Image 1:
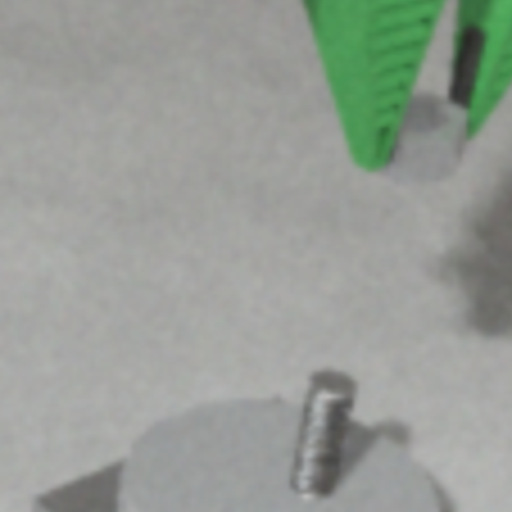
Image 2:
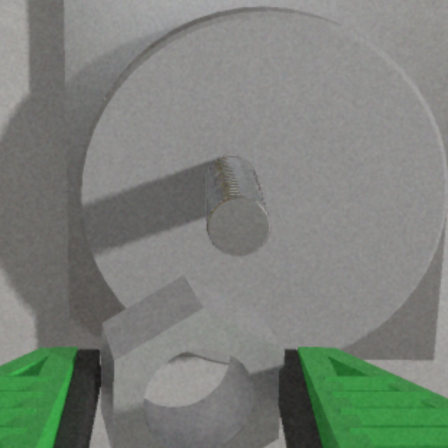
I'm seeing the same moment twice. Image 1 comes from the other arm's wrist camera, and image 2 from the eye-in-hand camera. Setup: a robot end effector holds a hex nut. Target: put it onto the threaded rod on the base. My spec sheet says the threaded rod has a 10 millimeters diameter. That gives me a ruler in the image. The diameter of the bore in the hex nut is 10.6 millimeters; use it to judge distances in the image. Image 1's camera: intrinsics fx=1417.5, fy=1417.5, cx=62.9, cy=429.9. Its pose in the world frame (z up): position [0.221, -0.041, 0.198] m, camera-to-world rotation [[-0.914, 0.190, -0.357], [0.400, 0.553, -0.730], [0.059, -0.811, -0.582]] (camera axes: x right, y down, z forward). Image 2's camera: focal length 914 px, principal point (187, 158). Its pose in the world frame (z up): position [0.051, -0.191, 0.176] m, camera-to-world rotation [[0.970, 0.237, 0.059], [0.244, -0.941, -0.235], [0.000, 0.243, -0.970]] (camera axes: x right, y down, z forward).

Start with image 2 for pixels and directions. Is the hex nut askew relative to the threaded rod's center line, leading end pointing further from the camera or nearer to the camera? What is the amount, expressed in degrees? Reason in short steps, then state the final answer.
Leading end at (179, 359)
10 mm back along its center line: (203, 409)
If it were straight, that would be at (178, 410)
The difference has a component of 2.4 px further from the camera
At about 9.96 px/mm, that's 2.4 / 9.96 = 0.2 mm
Its rear end leans asin(0.2 / 10) = 1° that way, so its leading end points nearer to the camera
Answer: 1° nearer
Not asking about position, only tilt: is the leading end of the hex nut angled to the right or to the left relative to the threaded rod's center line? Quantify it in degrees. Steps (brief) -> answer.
Leading end at (179, 359)
10 mm back along its center line: (203, 409)
If it were straight, that would be at (178, 410)
The difference has a component of 24.3 px to the right
At about 11.01 px/mm, that's 24.3 / 11.01 = 2.2 mm
Its rear end leans asin(2.2 / 10) = 13° that way, so its leading end points to the left
Answer: 13° left
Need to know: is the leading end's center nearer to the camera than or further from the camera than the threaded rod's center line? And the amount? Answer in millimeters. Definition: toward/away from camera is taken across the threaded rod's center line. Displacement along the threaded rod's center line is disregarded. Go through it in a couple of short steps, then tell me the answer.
Image 2: leading end at (179, 359), threaded rod at (238, 227)
Image 1: leading end at (414, 159), threaded rod at (333, 382)
Let g be the gap along the axis, d the offset away from image 2's camera, and s the offset to the right in image 2
s ≈ -8.4 mm
In image 2 it looks 12.2 mm out along the axis: 0.32 g + 0.94 d + 0.09 s = 12.2
In image 1 it looks 42.7 mm out along the axis: 0.85 g + 0.29 d - 0.45 s = 42.7
Solving: g = 46.5 mm, d = -2.0 mm
Answer: 2.0 mm nearer
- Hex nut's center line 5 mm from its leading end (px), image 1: (416, 135)
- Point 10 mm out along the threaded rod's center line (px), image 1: (342, 339)
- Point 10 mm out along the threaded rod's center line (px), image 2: (242, 249)
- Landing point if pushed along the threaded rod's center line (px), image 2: (182, 218)
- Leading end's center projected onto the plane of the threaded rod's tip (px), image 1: (367, 372)
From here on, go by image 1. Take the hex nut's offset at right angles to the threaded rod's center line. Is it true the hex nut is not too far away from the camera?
No
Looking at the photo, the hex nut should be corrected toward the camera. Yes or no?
Yes
